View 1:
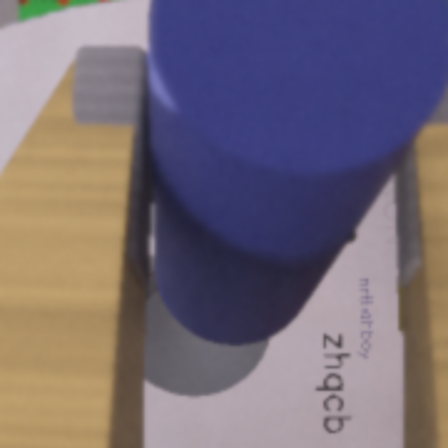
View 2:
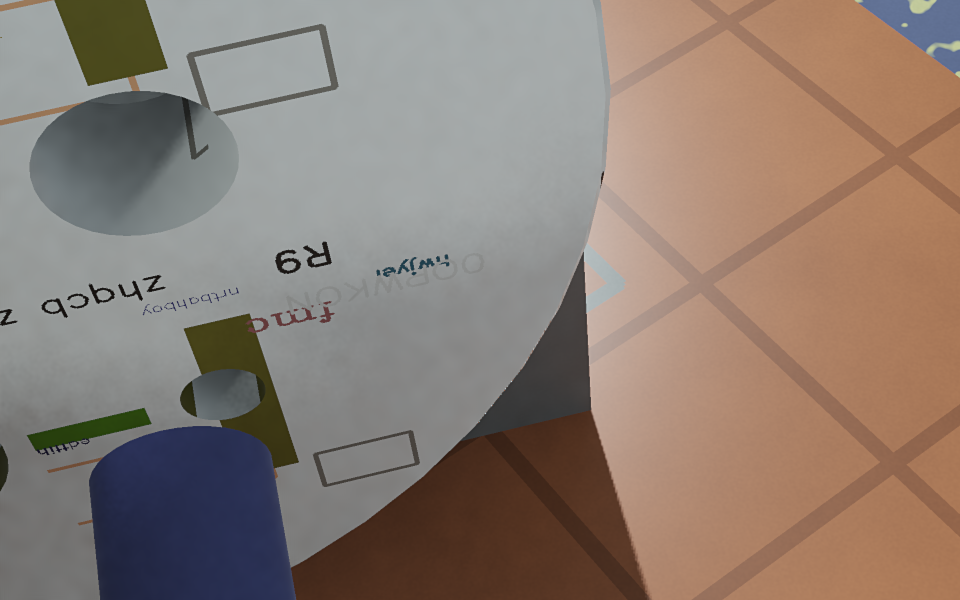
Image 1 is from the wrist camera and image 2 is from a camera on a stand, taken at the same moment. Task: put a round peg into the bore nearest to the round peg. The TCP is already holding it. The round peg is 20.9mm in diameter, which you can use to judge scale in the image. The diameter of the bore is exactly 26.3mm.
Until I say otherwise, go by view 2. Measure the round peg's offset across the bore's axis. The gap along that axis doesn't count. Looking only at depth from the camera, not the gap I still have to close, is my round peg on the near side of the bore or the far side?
It's on the far side.
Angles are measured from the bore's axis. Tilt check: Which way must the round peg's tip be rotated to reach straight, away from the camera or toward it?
The tip must be rotated 4° away from the camera.
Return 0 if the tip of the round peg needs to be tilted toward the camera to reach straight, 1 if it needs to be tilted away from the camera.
1
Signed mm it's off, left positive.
-0.8 mm
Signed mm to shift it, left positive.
0.8 mm
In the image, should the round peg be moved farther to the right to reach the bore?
No
